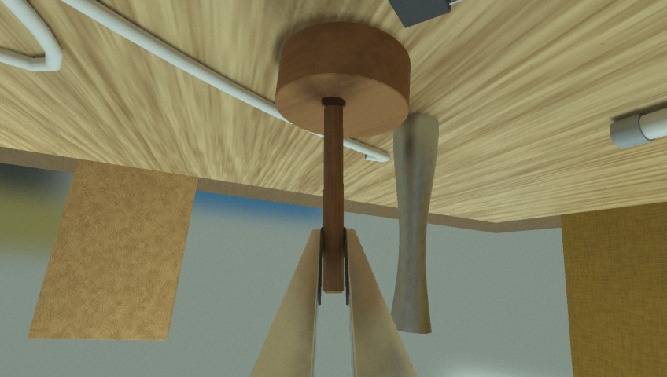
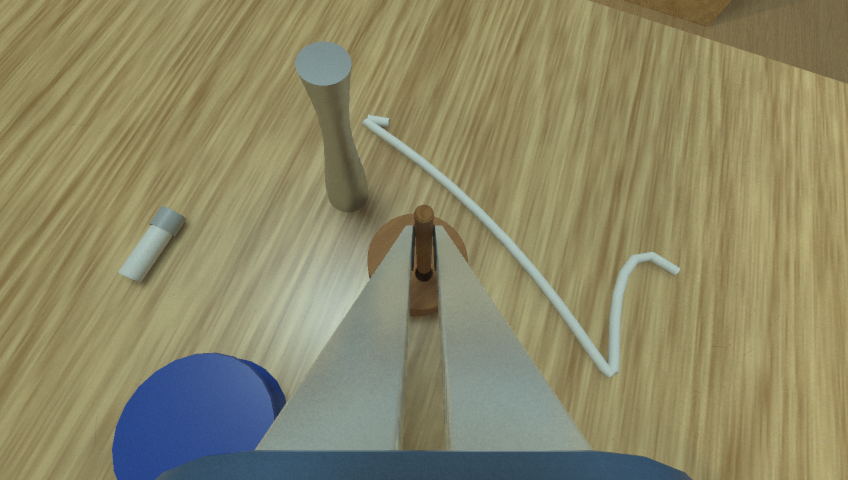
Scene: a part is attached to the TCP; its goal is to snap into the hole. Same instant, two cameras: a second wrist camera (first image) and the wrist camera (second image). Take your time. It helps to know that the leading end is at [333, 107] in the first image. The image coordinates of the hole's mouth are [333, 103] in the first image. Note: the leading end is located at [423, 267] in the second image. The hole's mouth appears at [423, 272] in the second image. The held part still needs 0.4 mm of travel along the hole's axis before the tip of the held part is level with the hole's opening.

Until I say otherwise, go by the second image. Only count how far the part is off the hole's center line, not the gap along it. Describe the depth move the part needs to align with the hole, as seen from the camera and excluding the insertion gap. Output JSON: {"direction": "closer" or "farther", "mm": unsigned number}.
{"direction": "closer", "mm": 3.1}
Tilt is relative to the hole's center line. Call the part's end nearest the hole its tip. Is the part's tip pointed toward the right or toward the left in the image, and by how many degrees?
Toward the right, 5°
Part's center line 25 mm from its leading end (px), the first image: [333, 164]
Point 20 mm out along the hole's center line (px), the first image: [329, 148]
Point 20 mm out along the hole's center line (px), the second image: [427, 262]
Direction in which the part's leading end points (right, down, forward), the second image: [0.00, 0.35, 0.94]
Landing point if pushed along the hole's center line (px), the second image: [423, 267]
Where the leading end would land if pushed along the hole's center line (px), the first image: [333, 106]
